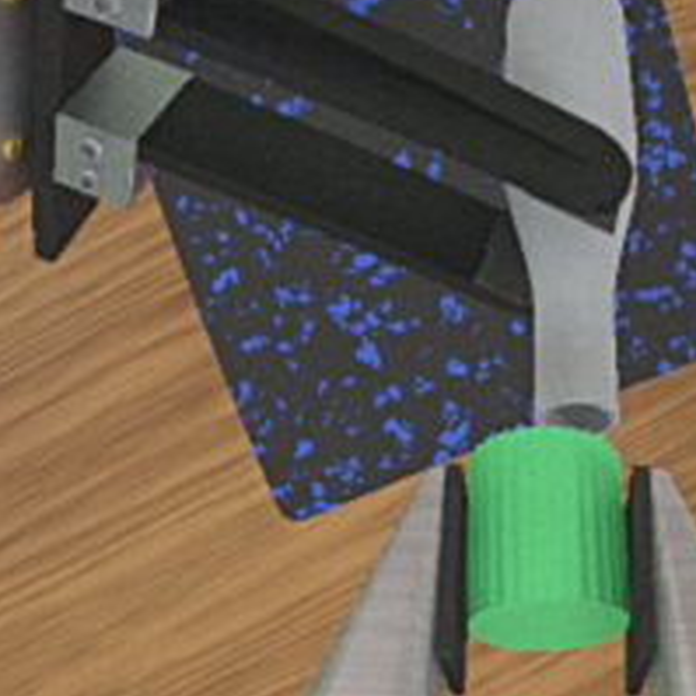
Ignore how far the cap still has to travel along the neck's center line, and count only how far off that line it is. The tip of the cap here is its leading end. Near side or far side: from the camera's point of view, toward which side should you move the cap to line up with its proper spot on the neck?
Far side
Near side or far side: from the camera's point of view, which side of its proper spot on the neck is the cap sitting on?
Near side
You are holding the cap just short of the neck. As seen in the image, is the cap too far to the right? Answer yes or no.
No
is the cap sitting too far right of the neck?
no
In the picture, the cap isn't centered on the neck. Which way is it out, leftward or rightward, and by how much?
Leftward, 4.8 mm
